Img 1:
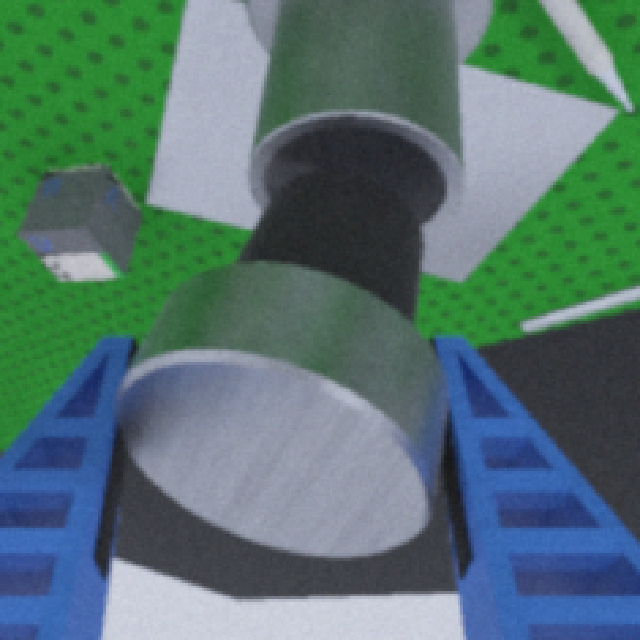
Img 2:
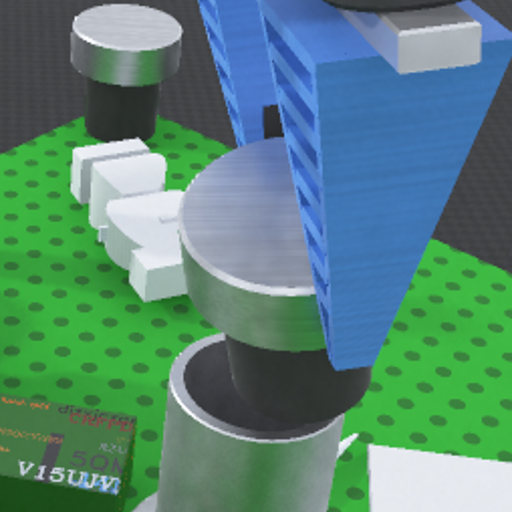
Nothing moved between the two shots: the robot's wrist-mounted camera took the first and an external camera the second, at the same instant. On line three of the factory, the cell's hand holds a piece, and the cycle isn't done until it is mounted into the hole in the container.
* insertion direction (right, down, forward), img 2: [-0.05, 0.85, 0.52]
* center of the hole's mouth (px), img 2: (258, 382)
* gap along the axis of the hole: 0.0042 m
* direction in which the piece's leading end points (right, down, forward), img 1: [0.28, -0.59, 0.76]
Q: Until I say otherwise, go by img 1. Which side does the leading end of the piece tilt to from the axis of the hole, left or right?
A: right
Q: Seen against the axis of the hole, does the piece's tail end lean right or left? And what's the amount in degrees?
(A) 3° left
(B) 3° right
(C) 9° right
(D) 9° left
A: D
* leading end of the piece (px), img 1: (342, 236)
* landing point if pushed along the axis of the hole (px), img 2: (298, 384)
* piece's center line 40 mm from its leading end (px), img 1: (277, 429)
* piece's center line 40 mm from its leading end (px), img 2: (294, 230)
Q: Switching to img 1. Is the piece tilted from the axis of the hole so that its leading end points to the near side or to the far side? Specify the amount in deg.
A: far side, 12°
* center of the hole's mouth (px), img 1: (353, 189)
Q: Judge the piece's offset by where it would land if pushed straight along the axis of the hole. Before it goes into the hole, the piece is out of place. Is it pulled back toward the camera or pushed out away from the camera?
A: Pushed out
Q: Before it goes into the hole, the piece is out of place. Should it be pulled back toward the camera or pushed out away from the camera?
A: Pulled back
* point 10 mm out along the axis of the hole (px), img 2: (264, 344)
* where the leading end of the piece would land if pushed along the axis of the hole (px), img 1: (343, 217)
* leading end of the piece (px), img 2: (301, 369)
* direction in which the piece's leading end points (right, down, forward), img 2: [0.14, 0.73, 0.67]
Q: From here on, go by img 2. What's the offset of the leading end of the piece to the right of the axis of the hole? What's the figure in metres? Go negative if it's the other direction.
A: +0.0083
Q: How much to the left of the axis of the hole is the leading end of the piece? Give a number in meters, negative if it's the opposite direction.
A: -0.0083
